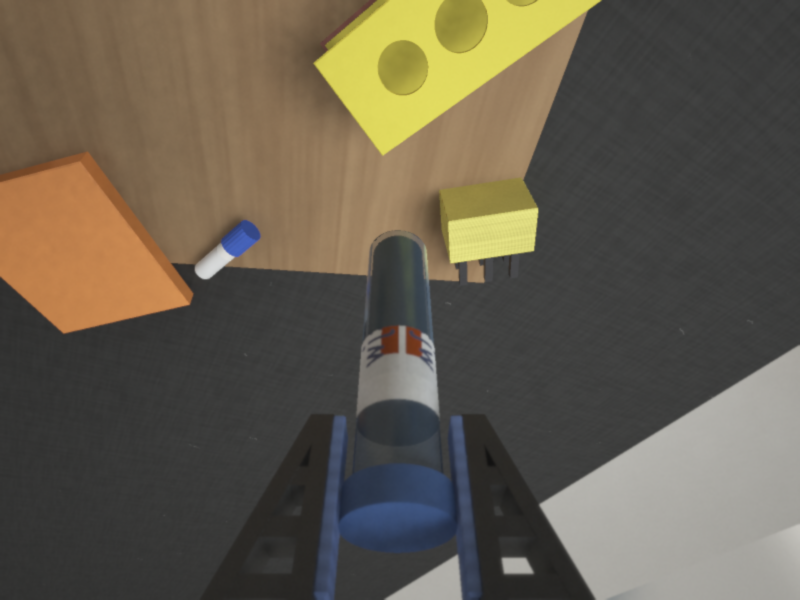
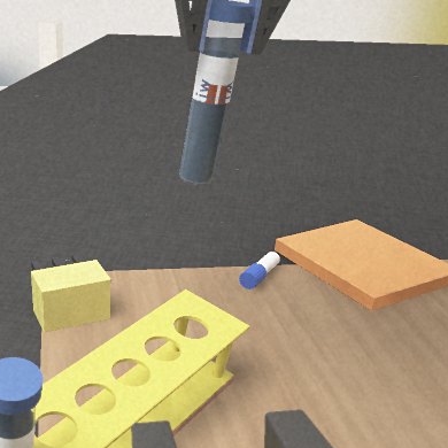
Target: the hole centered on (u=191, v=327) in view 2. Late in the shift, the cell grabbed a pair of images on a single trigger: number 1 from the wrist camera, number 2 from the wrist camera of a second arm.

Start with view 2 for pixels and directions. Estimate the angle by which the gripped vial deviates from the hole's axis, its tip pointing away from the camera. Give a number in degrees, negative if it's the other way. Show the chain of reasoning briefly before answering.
Tip at [195, 179]
50 mm back along its center line: [219, 53]
If it were straight, that would be at [222, 56]
The difference has a component of 2.4 px away from the camera
At about 0.69 px/mm, that's 2.4 / 0.69 = 3.5 mm
Its back end leans asin(3.5 / 50) = 4° that way, so its tip points toward the camera
So: -4

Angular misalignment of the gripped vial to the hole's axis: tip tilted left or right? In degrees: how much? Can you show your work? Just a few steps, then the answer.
Tip at [195, 179]
50 mm back along its center line: [219, 53]
If it were straight, that would be at [222, 56]
The difference has a component of 4.1 px left
At about 2.73 px/mm, that's 4.1 / 2.73 = 1.5 mm
Its back end leans asin(1.5 / 50) = 2° that way, so its tip points right
So: Right, 2°

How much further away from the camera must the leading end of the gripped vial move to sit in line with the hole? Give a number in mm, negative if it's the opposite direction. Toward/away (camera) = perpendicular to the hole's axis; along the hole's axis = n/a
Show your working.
Tip at [195, 179], hole at [191, 327]
Gap along the axis ≈ 54.4 mm
Pushed straight in, it lands at [172, 284]
Its miss has a component of 37.5 px away from the camera
Scale that way ≈ 1.33 px/mm
Offset = 37.5 / 1.33 = 28.2 mm
So: -28.2
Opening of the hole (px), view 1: [402, 68]
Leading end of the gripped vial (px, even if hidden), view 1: [397, 252]
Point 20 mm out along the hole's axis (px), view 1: [403, 85]
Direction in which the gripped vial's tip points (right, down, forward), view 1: [0.00, -0.67, 0.74]
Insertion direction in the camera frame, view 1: [0.00, -0.61, 0.79]
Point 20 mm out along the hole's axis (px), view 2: [200, 289]
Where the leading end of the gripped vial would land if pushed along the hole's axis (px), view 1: [397, 167]
